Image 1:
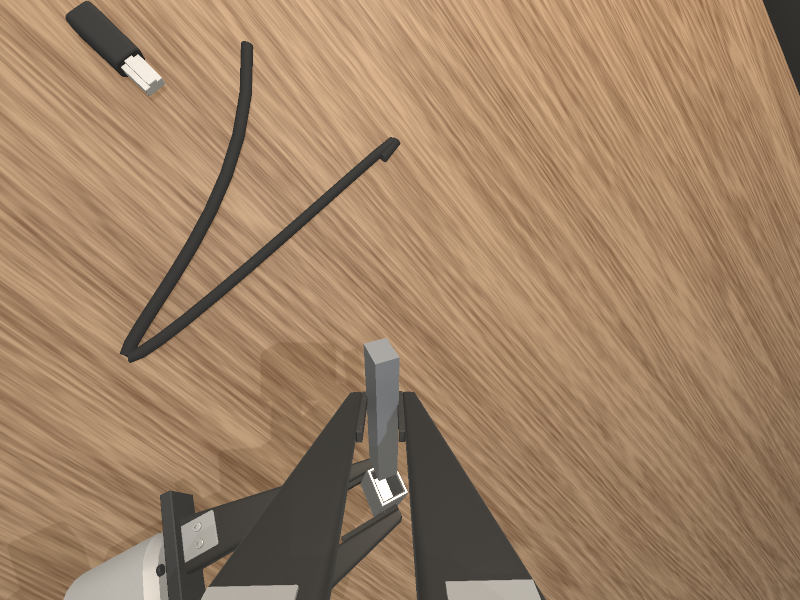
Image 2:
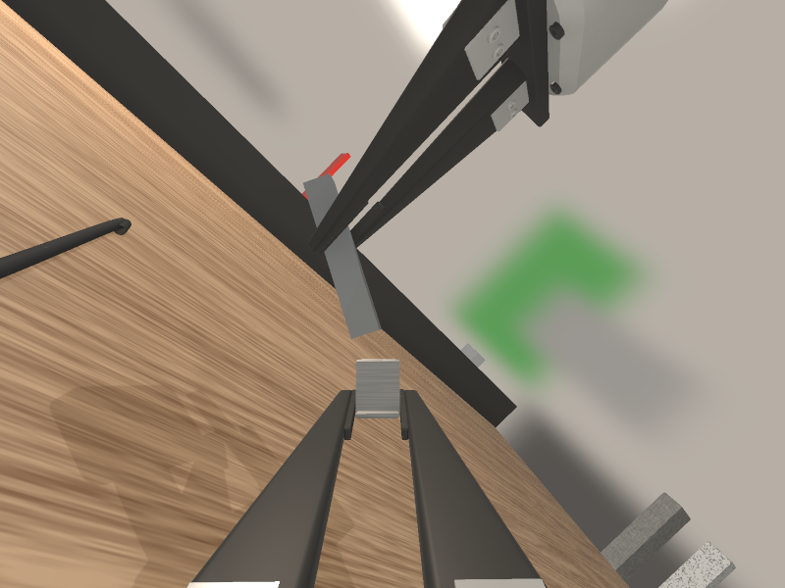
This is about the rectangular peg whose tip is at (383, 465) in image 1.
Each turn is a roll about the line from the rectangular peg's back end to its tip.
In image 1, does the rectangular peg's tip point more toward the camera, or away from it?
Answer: away
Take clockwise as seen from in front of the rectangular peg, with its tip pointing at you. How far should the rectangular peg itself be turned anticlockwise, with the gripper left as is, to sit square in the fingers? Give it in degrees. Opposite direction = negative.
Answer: 23
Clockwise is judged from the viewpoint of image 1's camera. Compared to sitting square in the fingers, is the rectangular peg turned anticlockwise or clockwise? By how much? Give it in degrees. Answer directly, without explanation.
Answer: anticlockwise, 23°
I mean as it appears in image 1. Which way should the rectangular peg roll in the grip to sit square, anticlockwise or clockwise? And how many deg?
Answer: clockwise, 23°
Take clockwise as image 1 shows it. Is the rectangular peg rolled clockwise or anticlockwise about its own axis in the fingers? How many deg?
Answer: anticlockwise, 23°
